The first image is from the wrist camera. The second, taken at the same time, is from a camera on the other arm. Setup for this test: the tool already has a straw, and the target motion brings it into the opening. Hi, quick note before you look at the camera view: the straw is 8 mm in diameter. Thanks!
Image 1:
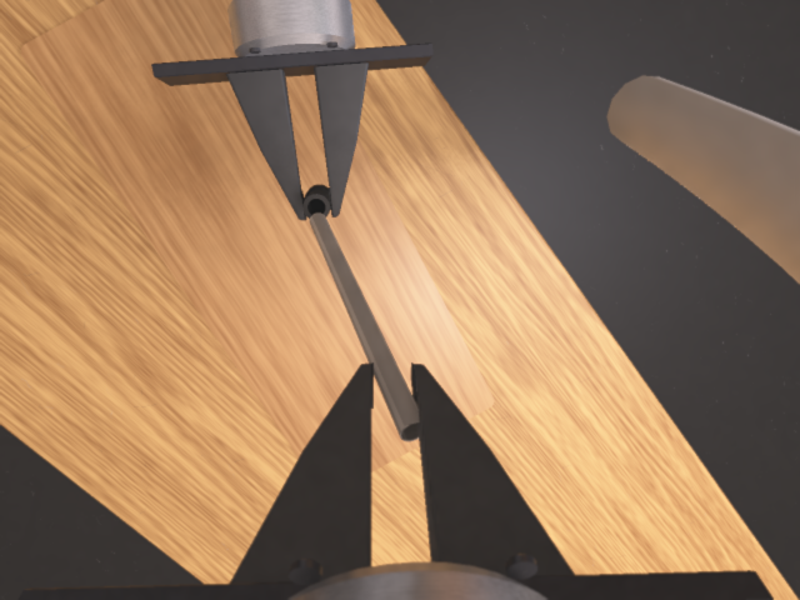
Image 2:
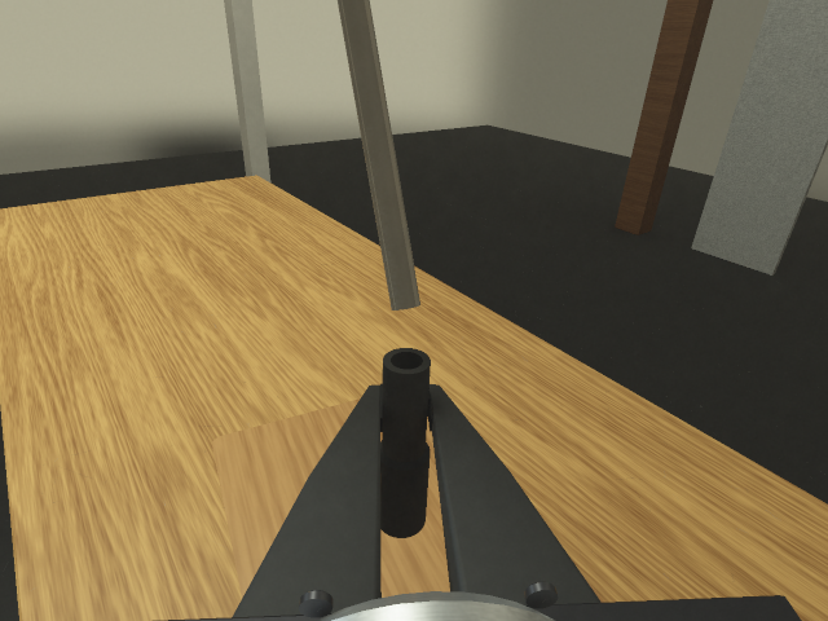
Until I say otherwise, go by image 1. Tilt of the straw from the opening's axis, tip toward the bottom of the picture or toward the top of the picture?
up

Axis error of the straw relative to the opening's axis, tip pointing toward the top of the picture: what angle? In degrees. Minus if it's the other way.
20

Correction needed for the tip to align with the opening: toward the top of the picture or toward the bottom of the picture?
up

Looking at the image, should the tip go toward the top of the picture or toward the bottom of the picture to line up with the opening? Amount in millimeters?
up, 5 mm

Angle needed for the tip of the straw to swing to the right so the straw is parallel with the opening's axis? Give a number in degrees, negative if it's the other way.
12
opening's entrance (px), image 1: [316, 207]
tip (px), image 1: [317, 220]
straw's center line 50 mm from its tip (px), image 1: [343, 277]
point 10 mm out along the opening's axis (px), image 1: [316, 209]
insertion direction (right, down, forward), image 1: [-0.13, -0.28, 0.95]
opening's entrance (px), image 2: [406, 360]
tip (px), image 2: [406, 307]
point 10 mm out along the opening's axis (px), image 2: [407, 328]
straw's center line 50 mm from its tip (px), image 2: [373, 118]
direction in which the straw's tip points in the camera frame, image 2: [0.17, 0.98, 0.13]
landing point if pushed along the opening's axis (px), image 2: [404, 351]
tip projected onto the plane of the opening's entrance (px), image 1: [318, 217]

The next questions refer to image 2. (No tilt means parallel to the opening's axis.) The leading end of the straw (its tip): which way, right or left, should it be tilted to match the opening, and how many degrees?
Left, 12°
